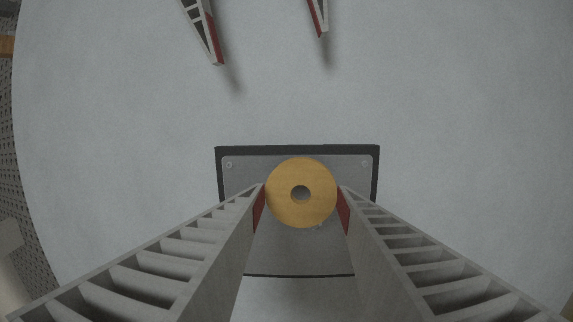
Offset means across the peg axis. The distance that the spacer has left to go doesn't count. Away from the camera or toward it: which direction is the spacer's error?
Toward the camera.

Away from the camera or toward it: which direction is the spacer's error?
Toward the camera.

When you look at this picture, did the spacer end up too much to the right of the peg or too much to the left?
left

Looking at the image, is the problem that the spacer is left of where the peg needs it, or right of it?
It's left of it.

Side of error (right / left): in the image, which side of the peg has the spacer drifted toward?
Left

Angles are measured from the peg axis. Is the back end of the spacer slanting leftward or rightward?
It slants leftward.

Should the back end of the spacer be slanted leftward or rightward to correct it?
It should be slanted rightward.

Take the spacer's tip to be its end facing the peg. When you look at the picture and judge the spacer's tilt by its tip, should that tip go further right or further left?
The tip should go further left.
